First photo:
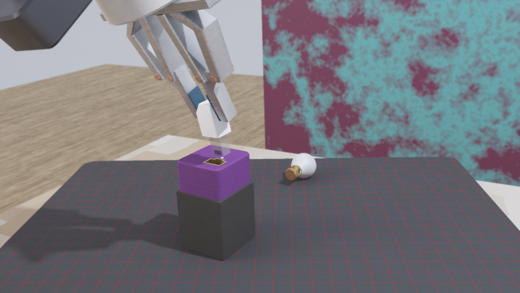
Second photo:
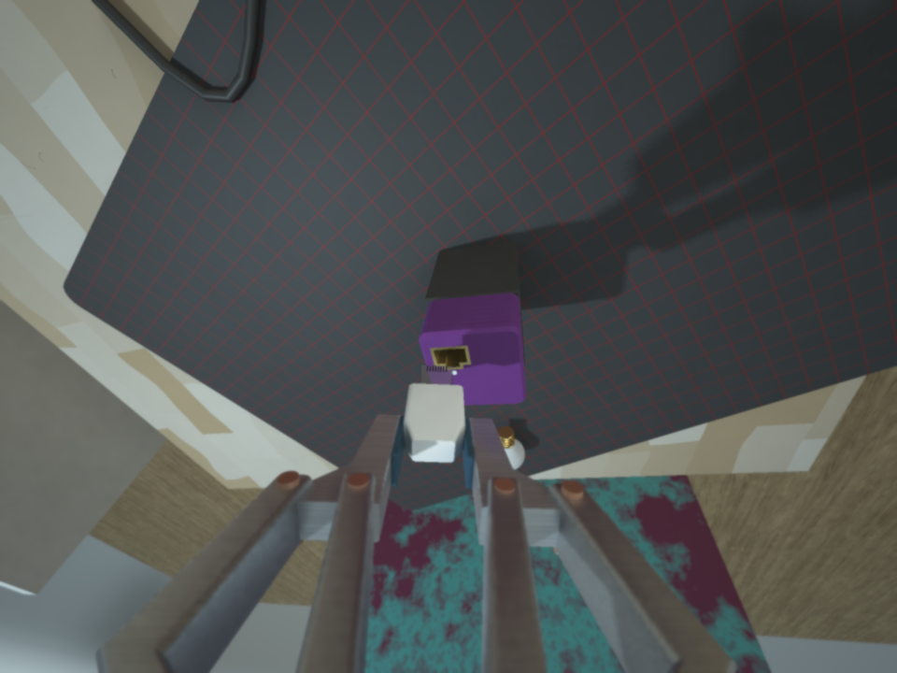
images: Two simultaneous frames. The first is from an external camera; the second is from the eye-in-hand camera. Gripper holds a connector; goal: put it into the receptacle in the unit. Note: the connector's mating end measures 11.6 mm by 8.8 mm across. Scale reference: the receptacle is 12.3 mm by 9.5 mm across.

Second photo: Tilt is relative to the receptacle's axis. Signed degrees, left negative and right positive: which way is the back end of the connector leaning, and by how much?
+5°
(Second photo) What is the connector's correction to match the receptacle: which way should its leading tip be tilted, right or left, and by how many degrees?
Right, 5 degrees
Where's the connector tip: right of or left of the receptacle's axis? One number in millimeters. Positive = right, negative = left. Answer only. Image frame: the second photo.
-4.2
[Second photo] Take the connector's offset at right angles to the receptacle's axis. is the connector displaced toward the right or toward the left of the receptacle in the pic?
toward the left
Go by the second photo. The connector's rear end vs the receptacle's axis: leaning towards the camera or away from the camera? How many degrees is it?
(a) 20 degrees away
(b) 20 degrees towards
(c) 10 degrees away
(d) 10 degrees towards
d
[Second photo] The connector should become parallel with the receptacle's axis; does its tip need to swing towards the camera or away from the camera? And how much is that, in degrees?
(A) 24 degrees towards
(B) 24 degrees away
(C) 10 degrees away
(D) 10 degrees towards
D
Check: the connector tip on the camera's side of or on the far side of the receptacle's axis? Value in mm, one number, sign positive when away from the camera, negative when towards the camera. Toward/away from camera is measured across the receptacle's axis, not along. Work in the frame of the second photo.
3.6
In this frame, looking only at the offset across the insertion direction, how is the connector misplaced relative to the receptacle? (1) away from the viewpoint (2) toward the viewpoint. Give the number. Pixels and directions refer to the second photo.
1
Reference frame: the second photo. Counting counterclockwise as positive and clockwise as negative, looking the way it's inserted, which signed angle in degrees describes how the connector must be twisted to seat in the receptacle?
13°
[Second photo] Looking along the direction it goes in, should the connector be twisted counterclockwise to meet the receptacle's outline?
Yes.
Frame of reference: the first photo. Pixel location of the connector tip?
[222, 153]
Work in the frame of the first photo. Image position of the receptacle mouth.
[215, 161]
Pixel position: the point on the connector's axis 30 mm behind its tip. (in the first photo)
[211, 113]
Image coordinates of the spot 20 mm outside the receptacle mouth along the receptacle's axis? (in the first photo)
[213, 135]
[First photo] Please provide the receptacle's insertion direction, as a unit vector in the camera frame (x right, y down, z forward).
[0.03, 0.94, 0.33]
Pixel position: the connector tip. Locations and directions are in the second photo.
[436, 372]
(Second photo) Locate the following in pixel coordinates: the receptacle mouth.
[450, 356]
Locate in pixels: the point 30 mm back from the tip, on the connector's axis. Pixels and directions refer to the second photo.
[434, 430]
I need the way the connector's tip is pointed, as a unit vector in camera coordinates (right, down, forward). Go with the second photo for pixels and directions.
[0.00, -0.51, 0.86]
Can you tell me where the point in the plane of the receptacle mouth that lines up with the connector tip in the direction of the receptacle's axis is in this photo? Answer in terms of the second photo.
[439, 361]
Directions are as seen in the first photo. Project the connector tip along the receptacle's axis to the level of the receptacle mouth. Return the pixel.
[222, 162]
